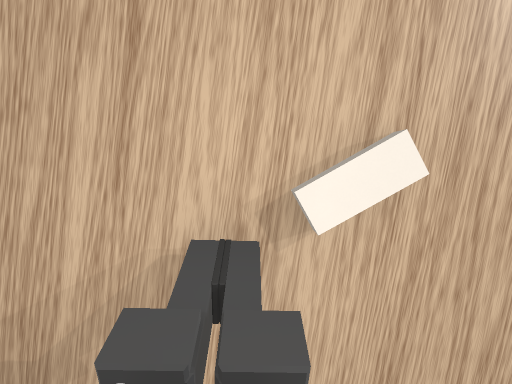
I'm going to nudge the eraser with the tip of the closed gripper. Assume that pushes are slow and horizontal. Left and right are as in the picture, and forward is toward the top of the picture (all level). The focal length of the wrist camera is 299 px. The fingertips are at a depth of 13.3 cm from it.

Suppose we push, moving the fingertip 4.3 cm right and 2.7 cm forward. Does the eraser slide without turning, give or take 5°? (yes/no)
yes

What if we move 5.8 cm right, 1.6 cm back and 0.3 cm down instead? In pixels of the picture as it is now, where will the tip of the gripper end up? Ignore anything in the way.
(352, 289)
